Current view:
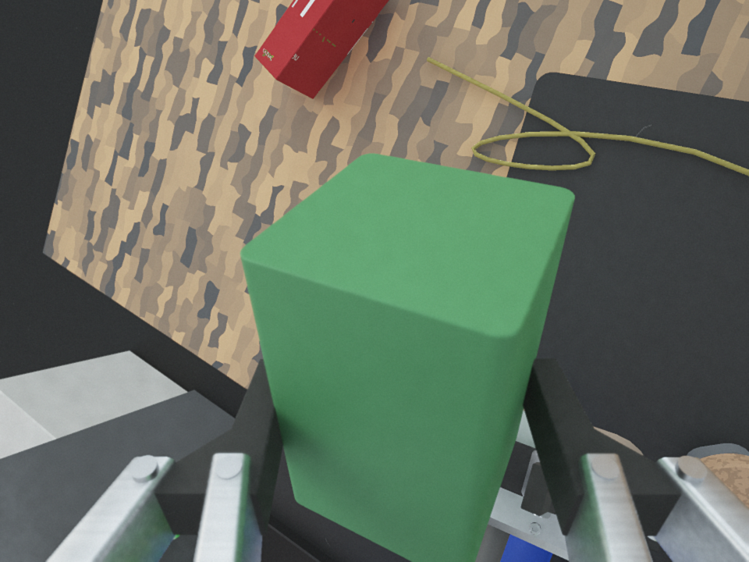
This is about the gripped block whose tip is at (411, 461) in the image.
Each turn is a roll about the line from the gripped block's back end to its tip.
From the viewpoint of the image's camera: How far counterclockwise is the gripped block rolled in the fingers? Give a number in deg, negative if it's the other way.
-27
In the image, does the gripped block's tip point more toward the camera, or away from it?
Away
